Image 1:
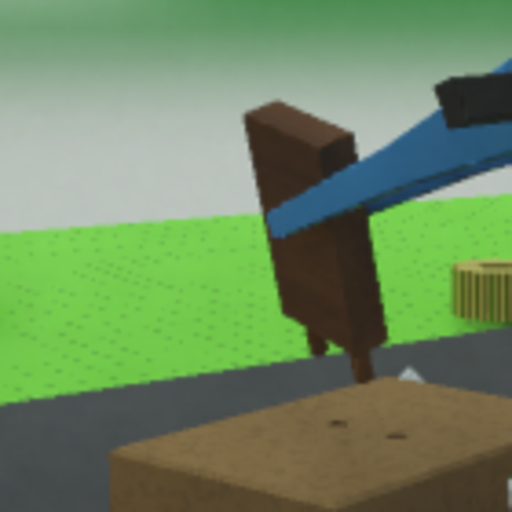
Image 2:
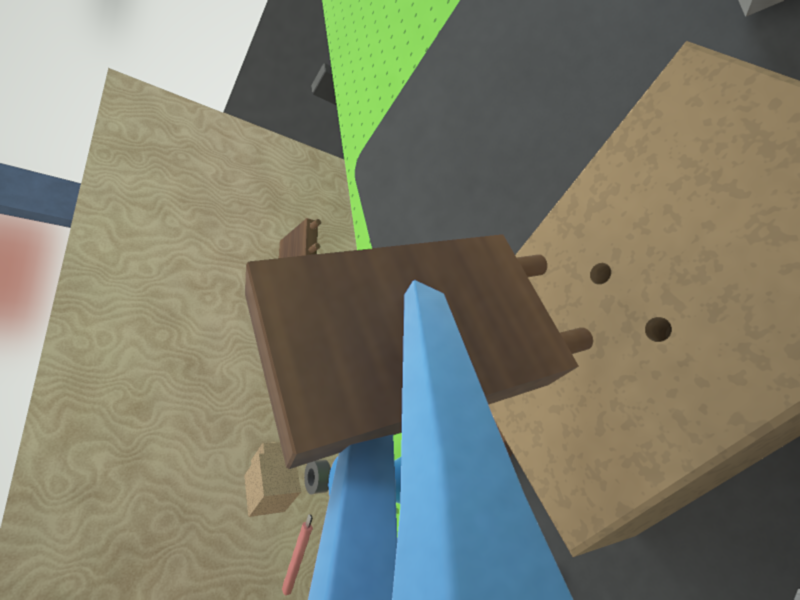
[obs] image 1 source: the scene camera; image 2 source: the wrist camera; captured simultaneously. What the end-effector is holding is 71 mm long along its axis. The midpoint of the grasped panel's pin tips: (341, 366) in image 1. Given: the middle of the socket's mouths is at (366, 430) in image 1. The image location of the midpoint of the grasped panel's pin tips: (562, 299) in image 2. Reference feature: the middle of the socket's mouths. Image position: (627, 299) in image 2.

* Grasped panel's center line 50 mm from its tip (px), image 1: (310, 196)
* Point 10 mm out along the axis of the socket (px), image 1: (366, 393)
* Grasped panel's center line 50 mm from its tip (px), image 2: (375, 338)
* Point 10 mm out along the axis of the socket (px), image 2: (607, 293)
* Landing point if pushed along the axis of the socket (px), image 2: (601, 310)
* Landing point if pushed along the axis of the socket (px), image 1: (342, 433)
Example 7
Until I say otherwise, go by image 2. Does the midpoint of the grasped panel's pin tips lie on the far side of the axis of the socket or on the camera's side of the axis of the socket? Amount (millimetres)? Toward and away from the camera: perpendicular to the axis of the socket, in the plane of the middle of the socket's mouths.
Far side, 5.6 mm
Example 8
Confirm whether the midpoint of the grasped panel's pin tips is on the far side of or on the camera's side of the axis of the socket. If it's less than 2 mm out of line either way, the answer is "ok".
Far side
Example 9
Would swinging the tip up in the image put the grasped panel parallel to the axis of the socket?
No
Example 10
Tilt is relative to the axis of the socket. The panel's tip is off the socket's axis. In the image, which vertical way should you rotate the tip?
Down
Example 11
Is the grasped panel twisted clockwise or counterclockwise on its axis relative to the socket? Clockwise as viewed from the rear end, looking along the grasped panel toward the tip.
Clockwise
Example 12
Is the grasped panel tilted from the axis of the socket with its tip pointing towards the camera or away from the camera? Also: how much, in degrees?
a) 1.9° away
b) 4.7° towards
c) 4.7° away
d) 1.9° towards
b
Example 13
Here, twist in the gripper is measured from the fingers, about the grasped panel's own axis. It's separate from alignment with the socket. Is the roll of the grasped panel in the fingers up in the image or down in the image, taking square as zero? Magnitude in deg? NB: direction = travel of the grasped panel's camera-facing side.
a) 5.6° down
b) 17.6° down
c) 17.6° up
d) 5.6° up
b
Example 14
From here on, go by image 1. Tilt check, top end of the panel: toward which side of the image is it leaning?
Left
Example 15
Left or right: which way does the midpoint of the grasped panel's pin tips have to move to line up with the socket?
Right
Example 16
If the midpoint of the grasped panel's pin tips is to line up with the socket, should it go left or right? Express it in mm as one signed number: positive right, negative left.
6.5
